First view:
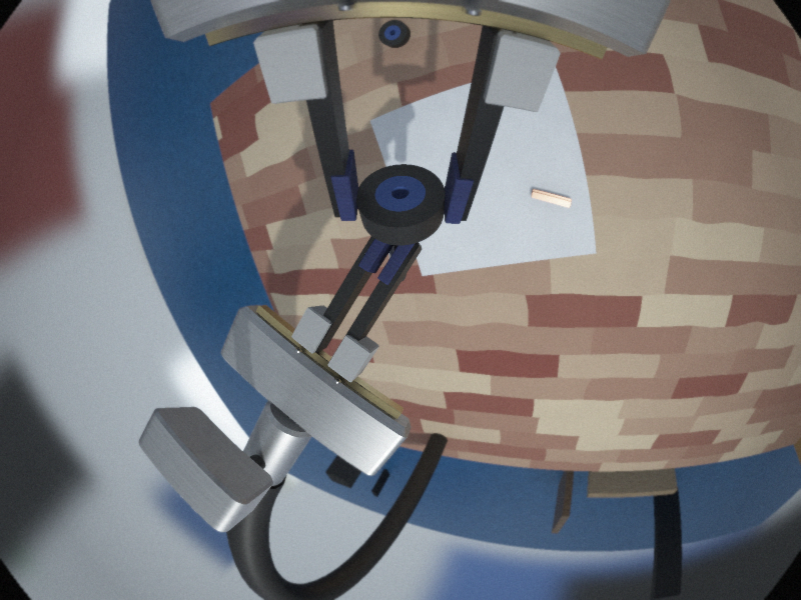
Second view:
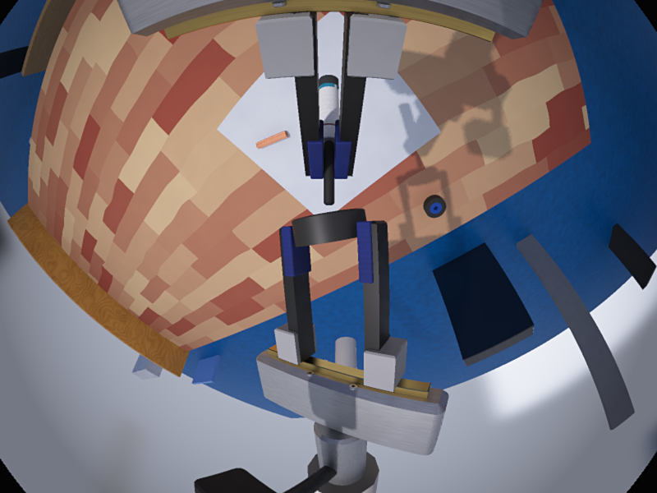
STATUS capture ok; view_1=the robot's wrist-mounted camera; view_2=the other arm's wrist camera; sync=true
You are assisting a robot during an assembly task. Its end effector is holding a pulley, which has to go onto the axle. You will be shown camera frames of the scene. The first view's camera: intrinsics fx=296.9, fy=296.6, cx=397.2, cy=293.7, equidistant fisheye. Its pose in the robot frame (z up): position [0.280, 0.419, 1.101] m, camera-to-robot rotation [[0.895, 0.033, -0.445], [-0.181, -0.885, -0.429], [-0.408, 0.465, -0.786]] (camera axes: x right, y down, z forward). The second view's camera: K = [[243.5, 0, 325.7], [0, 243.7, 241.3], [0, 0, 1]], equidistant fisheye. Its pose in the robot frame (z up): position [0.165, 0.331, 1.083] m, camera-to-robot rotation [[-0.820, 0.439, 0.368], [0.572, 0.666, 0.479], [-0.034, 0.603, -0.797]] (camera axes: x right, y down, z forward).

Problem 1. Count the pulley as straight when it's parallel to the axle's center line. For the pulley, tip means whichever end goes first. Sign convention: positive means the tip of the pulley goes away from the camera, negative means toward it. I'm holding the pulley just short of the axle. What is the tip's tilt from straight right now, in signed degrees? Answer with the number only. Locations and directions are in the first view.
-9
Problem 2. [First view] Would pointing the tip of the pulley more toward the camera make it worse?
Yes
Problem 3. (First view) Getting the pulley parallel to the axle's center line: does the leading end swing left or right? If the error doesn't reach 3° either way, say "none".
left
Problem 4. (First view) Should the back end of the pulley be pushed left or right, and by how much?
Right, 6°
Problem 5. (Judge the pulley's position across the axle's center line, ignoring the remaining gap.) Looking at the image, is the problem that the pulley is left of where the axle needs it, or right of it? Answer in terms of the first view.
It's right of it.
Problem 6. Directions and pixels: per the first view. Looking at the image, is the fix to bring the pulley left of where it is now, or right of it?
The fix is to bring it left.
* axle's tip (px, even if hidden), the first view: (400, 218)
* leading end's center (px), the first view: (402, 212)
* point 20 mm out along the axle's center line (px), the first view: (400, 198)
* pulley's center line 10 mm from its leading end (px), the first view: (401, 200)
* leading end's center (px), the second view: (327, 214)
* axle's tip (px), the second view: (329, 204)
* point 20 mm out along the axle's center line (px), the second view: (329, 238)
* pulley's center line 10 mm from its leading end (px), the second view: (330, 231)
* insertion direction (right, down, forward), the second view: [0.00, -1.00, 0.02]
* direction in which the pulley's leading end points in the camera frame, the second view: [-0.17, -0.98, -0.05]
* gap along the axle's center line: 6 mm
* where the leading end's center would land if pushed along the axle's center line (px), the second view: (327, 205)
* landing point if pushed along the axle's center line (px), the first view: (402, 217)
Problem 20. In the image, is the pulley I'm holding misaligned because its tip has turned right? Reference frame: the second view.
No
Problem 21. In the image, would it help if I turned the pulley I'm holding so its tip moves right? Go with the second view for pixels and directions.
Yes
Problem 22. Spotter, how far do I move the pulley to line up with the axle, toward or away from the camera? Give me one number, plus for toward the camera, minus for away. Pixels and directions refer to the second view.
+1 mm
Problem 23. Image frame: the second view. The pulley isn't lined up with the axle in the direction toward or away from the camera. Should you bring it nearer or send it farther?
Nearer
